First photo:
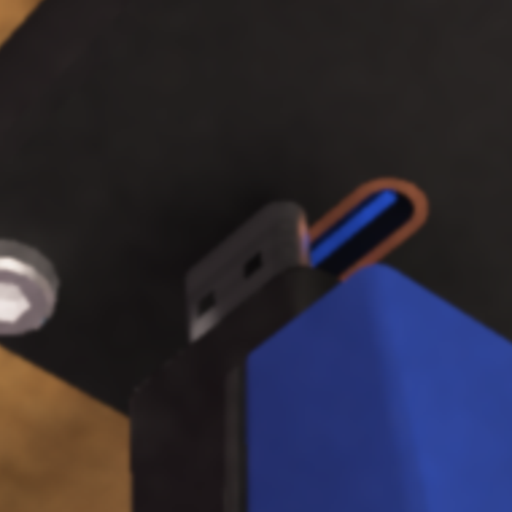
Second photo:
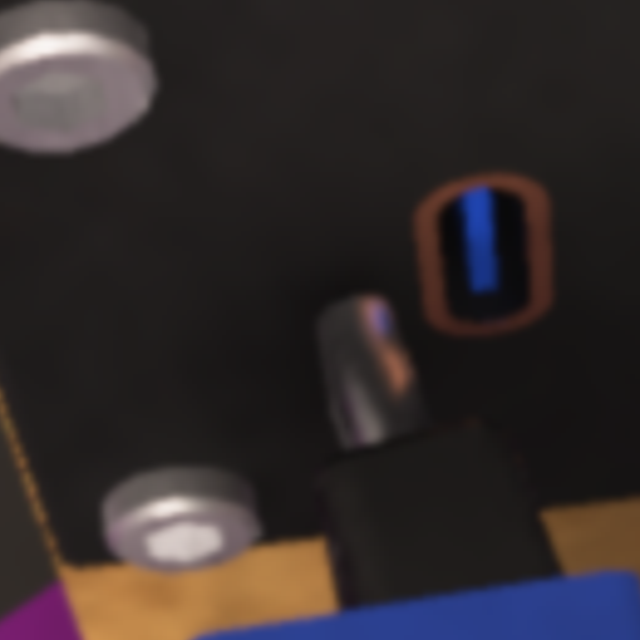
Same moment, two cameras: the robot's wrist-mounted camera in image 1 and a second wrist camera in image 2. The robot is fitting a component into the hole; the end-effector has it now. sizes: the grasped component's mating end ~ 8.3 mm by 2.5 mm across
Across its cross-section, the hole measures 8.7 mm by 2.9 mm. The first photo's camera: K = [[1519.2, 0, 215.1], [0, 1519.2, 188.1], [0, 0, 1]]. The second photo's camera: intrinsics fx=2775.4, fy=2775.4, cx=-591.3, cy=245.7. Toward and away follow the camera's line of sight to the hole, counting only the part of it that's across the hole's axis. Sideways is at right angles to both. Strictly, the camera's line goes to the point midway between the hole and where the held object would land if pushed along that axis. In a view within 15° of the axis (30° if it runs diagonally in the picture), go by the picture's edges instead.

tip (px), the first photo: [243, 245]
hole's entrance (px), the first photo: [348, 240]
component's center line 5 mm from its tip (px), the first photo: [250, 320]
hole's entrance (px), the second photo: [484, 257]
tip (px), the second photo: [357, 353]
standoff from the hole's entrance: 1.2 mm
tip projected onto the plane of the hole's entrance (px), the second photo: [351, 324]
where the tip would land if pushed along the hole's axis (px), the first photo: [244, 229]
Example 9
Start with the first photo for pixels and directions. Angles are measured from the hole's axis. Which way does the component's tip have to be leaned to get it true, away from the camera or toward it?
Away
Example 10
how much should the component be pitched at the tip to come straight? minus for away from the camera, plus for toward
-6°
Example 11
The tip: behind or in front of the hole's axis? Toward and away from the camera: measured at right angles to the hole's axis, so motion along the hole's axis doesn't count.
in front
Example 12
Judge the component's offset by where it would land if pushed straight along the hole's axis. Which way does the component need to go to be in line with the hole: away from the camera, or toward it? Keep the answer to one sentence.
It needs to go away from the camera.
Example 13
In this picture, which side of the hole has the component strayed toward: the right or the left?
It has strayed toward the left.
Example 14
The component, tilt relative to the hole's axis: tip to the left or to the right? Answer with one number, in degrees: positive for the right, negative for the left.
-5
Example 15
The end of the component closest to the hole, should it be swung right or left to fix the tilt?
It should be swung right.
